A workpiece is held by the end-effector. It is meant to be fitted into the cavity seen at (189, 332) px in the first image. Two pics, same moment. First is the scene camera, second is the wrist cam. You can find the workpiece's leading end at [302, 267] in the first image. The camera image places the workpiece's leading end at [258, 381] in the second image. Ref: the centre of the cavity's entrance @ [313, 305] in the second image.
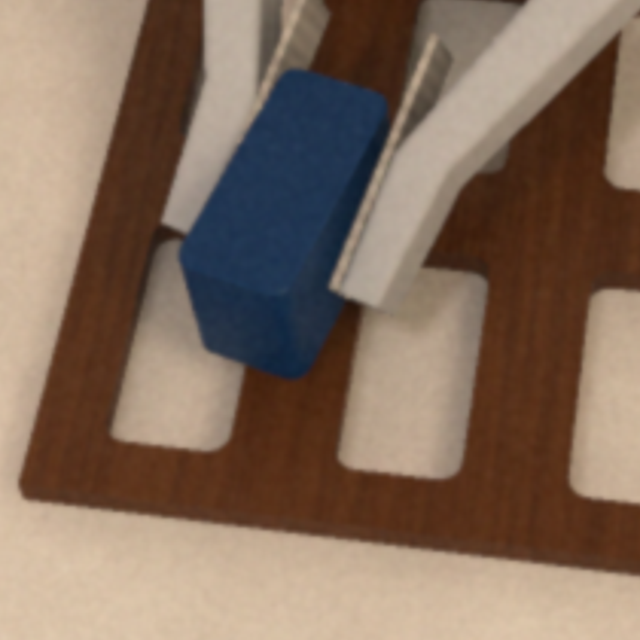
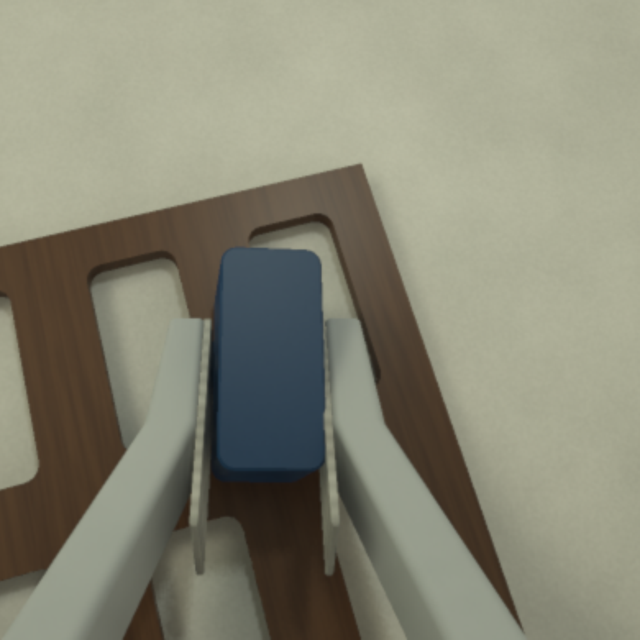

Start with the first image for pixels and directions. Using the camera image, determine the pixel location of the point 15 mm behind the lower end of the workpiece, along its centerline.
[290, 205]
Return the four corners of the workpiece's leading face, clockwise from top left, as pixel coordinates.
[302, 156], [405, 189], [302, 386], [195, 348]
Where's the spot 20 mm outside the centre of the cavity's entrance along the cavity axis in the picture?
[175, 252]
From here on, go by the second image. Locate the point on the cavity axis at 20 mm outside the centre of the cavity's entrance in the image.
[326, 271]
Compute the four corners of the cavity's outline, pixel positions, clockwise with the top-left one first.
[244, 230], [328, 210], [385, 384], [295, 409]
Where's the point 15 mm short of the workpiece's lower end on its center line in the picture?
[267, 363]
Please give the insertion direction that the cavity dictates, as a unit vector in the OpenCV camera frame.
[-0.05, 0.34, 0.94]
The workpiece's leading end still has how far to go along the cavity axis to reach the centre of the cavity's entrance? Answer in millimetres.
1.7 mm
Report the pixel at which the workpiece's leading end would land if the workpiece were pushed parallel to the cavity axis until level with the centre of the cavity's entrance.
[257, 383]
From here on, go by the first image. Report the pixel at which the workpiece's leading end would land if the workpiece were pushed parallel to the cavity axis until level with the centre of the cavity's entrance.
[303, 273]
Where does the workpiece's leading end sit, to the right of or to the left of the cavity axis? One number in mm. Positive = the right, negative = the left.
16.5
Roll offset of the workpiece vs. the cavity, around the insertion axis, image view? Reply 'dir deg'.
cw 15
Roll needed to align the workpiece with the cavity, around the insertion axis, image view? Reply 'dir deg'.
ccw 15
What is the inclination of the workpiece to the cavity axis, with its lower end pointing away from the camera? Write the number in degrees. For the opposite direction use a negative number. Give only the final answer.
-1
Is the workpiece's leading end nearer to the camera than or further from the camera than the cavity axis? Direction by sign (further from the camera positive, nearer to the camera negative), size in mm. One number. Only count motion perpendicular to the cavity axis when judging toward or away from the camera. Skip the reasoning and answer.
6.8
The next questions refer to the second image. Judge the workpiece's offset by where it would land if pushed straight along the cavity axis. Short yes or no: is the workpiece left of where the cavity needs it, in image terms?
Yes
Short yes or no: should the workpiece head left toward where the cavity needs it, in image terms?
No
